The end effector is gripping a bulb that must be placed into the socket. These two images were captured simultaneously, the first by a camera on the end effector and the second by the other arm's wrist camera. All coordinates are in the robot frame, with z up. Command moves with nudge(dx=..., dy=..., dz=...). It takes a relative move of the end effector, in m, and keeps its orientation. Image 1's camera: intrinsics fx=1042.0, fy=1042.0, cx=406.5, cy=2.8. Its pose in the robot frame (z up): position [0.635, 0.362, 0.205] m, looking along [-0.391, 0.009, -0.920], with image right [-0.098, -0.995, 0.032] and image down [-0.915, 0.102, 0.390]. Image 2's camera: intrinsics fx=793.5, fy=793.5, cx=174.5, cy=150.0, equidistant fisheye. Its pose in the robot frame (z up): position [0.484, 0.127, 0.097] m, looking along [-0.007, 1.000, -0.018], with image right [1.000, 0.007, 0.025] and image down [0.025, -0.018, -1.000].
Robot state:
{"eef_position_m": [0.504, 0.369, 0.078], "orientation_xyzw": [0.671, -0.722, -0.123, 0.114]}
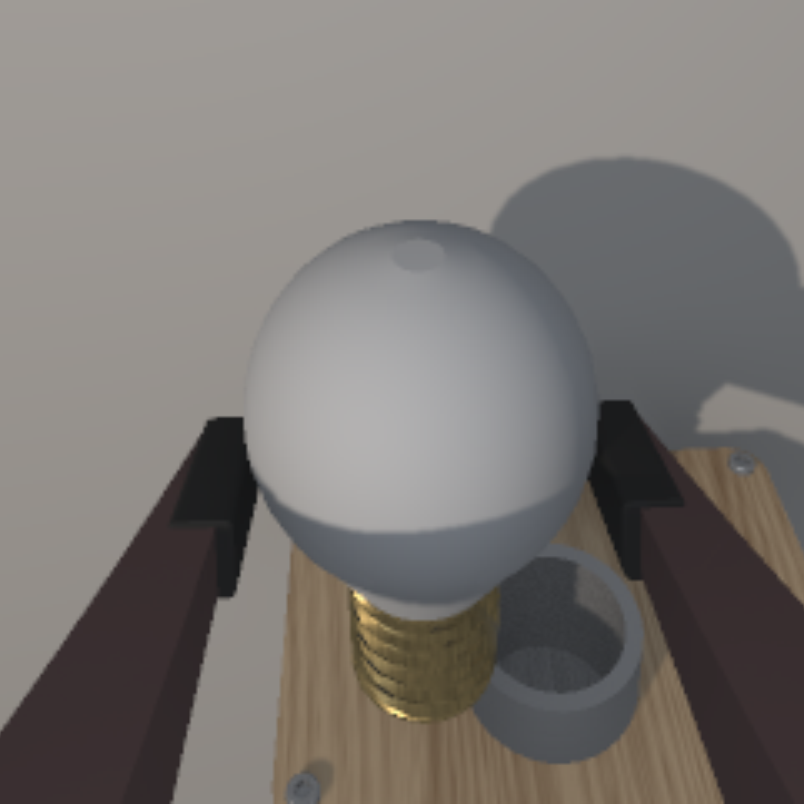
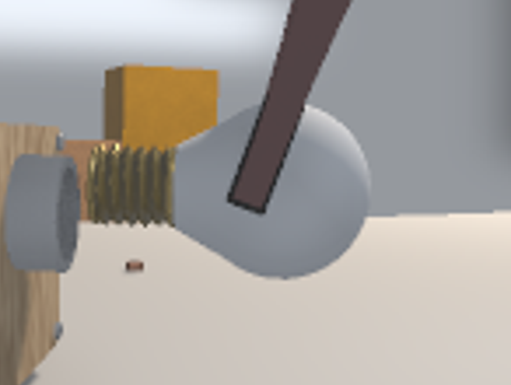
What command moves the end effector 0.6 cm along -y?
nudge(dx=0.000, dy=-0.006, dz=0.000)
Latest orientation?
[0.671, -0.722, -0.123, 0.114]
